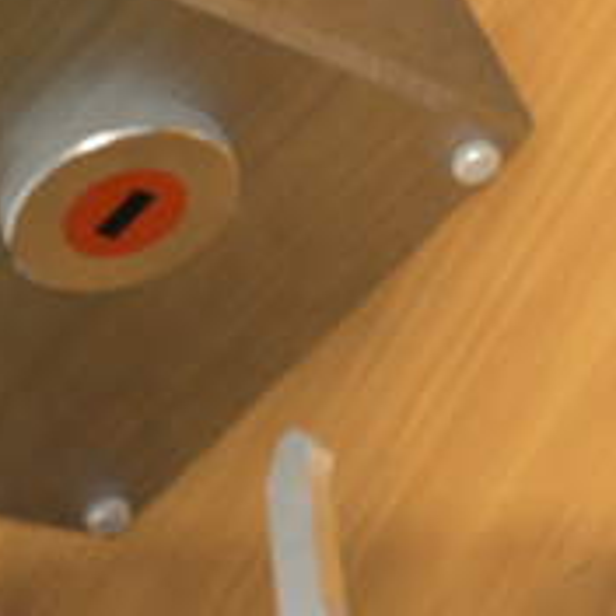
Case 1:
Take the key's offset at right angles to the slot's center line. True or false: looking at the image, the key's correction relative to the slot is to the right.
False

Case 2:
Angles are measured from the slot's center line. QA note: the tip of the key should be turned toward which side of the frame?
Left

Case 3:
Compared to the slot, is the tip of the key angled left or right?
Right.

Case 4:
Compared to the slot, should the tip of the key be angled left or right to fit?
Left.

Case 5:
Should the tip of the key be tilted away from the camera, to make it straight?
No

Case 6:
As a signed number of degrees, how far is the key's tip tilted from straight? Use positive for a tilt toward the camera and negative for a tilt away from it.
-12°

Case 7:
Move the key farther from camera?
Yes

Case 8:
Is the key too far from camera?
No

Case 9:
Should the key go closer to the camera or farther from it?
Farther
